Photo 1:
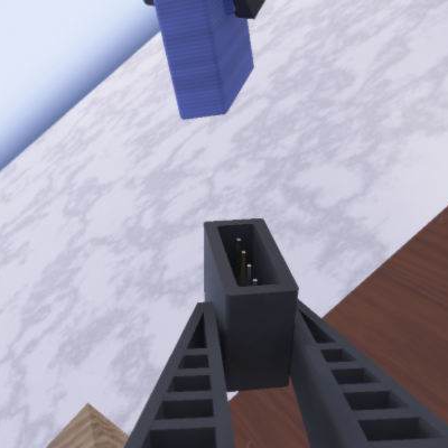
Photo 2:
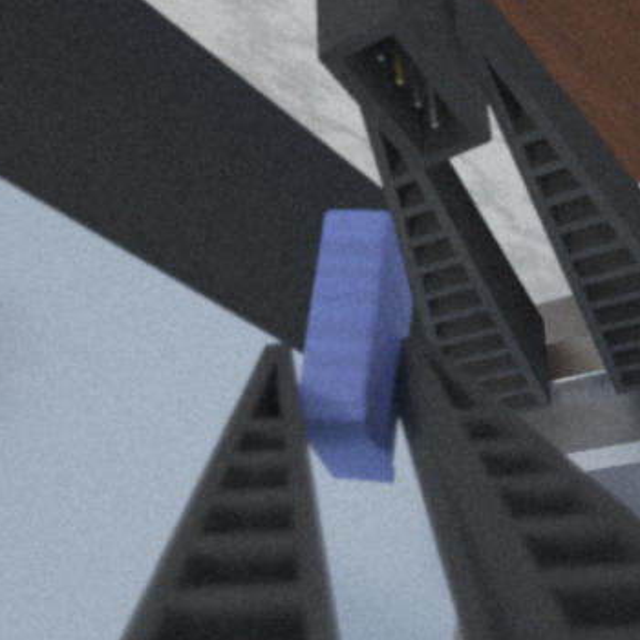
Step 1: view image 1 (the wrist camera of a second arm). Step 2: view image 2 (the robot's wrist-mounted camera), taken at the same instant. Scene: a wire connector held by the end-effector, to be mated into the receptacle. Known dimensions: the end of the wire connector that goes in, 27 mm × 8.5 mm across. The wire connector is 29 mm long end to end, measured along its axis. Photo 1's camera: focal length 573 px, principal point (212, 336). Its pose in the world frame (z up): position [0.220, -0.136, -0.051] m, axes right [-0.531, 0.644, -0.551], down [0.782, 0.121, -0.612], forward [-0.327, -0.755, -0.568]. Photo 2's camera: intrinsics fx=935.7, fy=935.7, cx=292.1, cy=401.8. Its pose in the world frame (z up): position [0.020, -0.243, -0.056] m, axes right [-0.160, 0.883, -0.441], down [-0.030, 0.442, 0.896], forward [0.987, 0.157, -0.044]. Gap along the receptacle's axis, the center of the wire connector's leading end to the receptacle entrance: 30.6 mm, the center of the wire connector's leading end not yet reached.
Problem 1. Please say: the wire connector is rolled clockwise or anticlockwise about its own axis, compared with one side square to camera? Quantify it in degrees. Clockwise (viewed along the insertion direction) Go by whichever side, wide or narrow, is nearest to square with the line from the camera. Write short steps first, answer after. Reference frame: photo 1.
Across its leading end, its midline runs from (198, 95) to (242, 89)
Square to the camera, that would run from (198, 97) to (242, 87)
So it's rolled about 16° clockwise
So: 16° clockwise
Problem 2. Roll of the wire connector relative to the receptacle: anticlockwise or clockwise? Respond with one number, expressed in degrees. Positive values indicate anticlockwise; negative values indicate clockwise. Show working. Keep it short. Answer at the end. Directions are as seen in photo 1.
Across its leading end, its midline runs from (198, 95) to (242, 89)
Matched to the receptacle, that would run from (198, 97) to (242, 86)
So it's rolled about 22° clockwise
So: -22
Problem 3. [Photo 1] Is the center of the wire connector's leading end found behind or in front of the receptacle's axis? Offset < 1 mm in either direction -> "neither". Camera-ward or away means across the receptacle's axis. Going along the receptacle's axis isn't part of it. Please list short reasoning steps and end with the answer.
Photo 1: leading end at (220, 92), receptacle at (246, 252)
Photo 2: leading end at (373, 259), receptacle at (409, 100)
Let g be the gap along the axis, d the offset away from photo 1's camera, and s the offset to the right in photo 1
s ≈ -5.9 mm
In photo 1 it looks 29.3 mm out along the axis: 0.89 g + 0.46 d + 0.01 s = 29.3
In photo 2 it looks 20.5 mm out along the axis: 0.74 g - 0.65 d - 0.16 s = 20.5
Solving: g = 30.6 mm, d = 4.7 mm
So: behind
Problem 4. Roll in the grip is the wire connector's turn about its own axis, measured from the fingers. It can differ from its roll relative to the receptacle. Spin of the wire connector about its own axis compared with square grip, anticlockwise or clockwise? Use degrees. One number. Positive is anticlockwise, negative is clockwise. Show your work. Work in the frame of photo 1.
Across its leading end, its midline runs from (198, 95) to (242, 89)
Square in the fingers, that would run from (200, 93) to (240, 91)
So it's rolled about 15° anticlockwise
So: 15
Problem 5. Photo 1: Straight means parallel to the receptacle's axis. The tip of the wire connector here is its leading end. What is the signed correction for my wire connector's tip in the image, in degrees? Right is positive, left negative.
-11°
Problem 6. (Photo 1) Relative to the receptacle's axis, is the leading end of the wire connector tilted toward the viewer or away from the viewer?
away
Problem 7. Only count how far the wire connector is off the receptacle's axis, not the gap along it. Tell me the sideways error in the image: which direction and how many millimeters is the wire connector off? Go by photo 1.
Left, 5.9 mm
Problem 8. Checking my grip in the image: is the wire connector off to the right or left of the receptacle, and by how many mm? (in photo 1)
Left, 5.9 mm
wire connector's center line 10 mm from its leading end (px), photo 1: (209, 33)
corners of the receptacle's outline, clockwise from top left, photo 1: (216, 225), (254, 223), (282, 283), (237, 287)
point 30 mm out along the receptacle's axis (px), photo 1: (252, 102)
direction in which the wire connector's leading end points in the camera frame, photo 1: [0.20, 0.77, 0.60]
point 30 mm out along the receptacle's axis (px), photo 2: (423, 262)
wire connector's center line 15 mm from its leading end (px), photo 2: (359, 357)
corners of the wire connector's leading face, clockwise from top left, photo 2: (325, 208), (390, 209), (413, 301), (358, 299)
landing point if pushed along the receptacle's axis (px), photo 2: (363, 92)
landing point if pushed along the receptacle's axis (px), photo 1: (219, 241)
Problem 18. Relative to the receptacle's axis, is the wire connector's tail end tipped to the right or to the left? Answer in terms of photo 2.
left
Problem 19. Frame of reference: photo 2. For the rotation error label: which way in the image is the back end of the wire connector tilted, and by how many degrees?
Left, 10°
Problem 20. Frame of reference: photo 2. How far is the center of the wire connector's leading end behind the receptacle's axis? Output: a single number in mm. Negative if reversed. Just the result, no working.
-3.0
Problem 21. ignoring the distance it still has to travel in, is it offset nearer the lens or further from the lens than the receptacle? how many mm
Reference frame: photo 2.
nearer the lens, 3.0 mm
